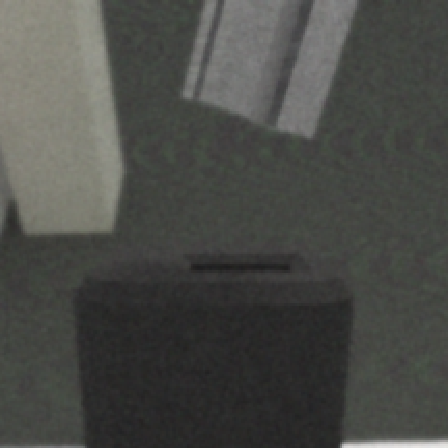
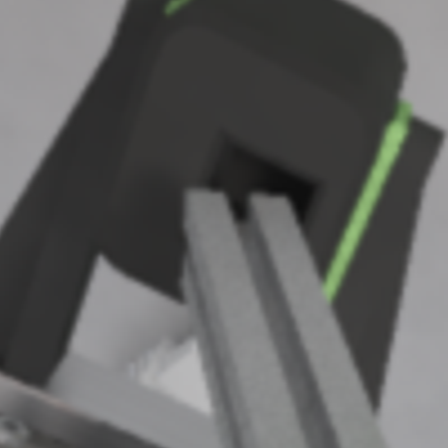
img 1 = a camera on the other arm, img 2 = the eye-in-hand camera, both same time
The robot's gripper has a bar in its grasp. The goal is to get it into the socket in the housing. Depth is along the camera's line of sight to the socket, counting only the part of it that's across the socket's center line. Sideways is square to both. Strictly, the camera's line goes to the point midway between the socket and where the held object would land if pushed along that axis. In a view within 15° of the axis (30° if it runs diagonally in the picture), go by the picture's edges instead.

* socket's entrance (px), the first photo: (242, 262)
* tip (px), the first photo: (244, 117)
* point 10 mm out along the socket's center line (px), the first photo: (244, 153)
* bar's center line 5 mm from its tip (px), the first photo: (261, 58)
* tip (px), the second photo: (233, 243)
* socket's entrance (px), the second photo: (252, 211)
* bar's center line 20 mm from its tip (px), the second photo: (260, 327)
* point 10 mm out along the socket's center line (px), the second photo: (238, 235)
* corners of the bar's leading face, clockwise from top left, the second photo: (186, 189), (286, 197), (278, 293), (182, 287)
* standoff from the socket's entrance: 13.0 mm
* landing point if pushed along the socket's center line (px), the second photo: (251, 211)
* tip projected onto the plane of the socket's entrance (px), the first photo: (242, 262)
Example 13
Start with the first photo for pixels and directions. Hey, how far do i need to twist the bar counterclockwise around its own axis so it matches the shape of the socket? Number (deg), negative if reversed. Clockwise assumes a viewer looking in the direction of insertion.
-17
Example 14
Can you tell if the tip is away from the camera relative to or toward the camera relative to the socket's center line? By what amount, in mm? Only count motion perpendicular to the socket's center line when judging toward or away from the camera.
0.0 mm
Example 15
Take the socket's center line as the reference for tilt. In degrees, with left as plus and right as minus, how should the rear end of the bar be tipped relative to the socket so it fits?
+17°
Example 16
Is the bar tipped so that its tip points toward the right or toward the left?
Its tip points toward the left.
